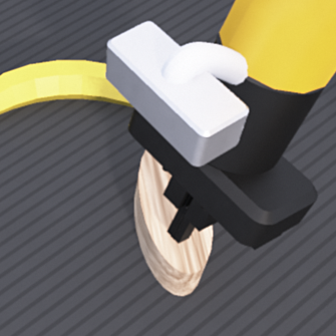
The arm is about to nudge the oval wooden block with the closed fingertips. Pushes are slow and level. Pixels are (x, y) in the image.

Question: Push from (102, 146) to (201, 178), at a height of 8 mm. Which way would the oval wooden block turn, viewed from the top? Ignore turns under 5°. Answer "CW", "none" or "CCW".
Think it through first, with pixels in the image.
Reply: In the image, it goes mostly right.
The center of mass is at (171, 215). Projected to the push's height, it's at (169, 220).
The push's line passes above the center of mass.
Pushing right, above the center of mass, turns it clockwise.
Answer: CW
